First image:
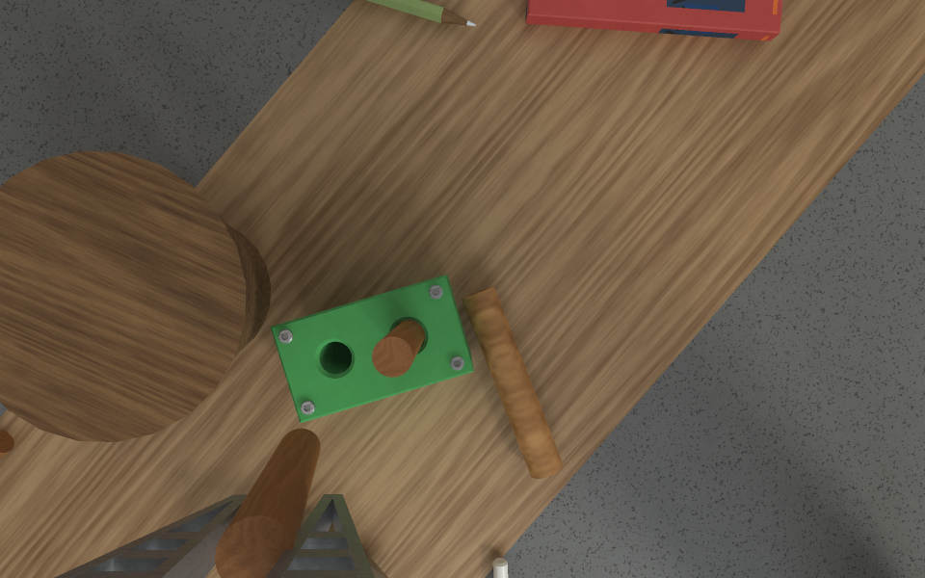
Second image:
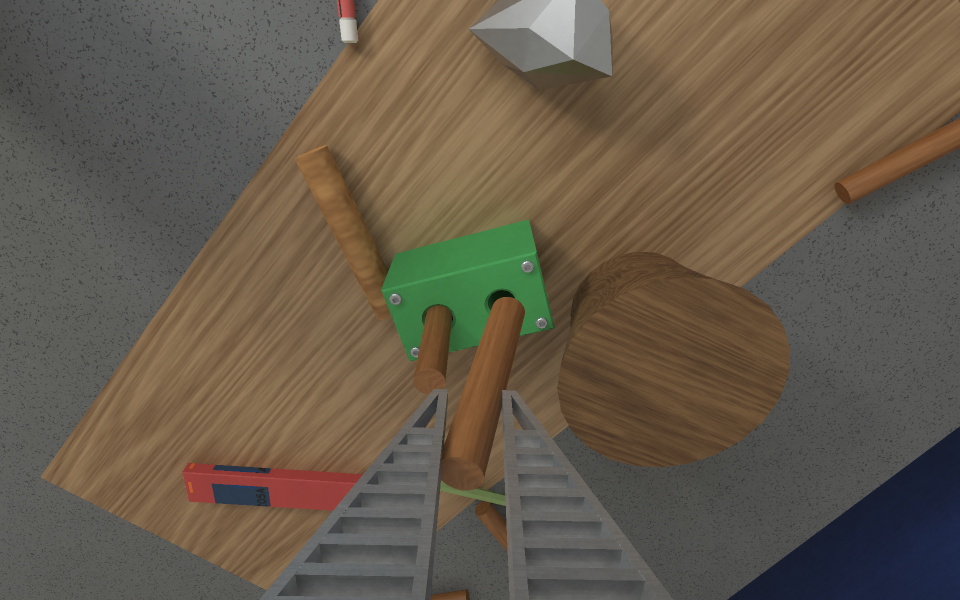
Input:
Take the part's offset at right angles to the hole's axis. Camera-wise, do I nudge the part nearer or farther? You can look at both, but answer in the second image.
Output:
farther
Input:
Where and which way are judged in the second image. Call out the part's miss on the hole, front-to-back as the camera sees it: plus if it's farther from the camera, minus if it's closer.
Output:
-20.6 mm
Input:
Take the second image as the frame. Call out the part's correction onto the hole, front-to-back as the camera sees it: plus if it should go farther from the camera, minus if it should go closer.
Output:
+20.6 mm
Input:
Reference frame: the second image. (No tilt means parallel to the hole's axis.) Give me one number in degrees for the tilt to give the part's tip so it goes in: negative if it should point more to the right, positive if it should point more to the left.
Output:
+12°
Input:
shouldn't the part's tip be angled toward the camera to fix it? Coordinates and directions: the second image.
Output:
no
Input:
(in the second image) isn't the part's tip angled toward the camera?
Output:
yes
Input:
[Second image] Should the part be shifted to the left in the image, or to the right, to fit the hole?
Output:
It should be shifted to the left.
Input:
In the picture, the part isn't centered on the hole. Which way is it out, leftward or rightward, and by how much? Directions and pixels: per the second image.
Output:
Rightward, 2.4 mm
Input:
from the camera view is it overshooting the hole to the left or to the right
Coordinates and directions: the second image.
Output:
to the right
